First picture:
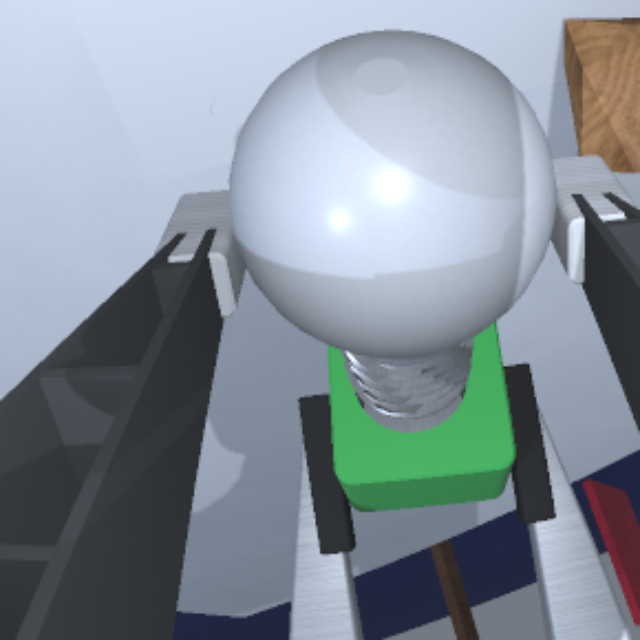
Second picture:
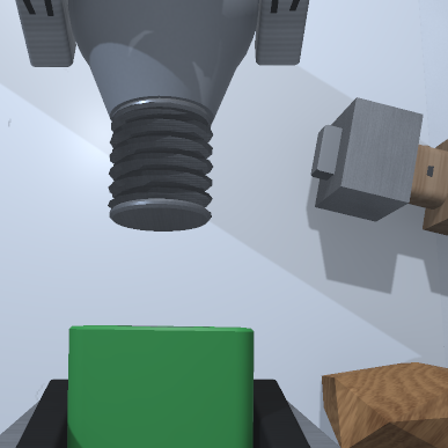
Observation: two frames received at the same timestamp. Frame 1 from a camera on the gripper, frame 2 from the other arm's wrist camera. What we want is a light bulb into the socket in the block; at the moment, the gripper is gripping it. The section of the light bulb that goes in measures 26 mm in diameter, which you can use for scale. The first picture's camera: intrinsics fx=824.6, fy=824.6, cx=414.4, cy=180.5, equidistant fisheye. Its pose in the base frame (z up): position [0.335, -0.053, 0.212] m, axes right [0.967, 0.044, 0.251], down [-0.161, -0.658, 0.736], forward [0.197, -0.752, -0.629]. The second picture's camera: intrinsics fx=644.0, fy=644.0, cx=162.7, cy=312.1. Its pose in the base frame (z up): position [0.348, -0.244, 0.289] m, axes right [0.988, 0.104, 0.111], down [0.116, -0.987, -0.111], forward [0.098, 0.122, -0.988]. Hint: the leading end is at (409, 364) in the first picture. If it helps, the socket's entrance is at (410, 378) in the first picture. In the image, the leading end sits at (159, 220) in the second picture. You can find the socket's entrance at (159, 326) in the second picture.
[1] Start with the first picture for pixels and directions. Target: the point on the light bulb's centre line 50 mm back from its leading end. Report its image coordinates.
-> (394, 217)
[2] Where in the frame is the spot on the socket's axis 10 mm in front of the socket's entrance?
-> (408, 362)
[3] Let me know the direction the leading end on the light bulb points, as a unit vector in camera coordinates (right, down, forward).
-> [0.04, 0.64, 0.77]
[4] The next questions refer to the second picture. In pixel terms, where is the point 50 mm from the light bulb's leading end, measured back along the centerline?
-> (163, 27)
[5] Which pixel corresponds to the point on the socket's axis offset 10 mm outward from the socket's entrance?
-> (160, 287)
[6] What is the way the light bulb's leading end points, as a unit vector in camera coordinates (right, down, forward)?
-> [-0.02, 0.99, -0.11]
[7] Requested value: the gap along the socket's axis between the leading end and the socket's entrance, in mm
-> 26.1 mm
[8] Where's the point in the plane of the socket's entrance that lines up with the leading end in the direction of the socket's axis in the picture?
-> (158, 326)
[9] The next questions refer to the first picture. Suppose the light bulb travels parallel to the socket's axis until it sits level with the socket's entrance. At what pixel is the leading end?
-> (413, 405)
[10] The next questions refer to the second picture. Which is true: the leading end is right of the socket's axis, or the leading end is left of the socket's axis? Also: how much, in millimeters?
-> Left, 0.3 mm
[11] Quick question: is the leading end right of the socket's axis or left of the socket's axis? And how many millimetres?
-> Left, 0.3 mm
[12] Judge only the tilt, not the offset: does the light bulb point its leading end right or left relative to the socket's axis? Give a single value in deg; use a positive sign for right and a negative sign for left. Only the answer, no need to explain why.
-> 0
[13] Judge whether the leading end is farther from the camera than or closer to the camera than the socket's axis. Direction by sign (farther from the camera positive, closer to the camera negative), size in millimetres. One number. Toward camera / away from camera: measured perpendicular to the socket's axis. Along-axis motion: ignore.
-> -6.9
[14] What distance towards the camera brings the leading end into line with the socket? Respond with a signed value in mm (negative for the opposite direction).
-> -6.9
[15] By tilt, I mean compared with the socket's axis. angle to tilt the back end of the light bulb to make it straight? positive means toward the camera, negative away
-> +5°
